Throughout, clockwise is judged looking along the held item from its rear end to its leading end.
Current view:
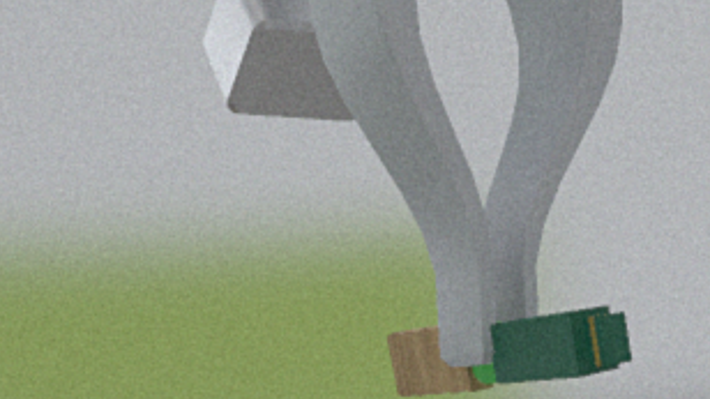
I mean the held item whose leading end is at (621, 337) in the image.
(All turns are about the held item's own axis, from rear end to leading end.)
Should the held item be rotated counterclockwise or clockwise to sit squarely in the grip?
Counterclockwise
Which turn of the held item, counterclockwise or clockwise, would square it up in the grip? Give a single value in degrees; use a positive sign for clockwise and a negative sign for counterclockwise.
-9
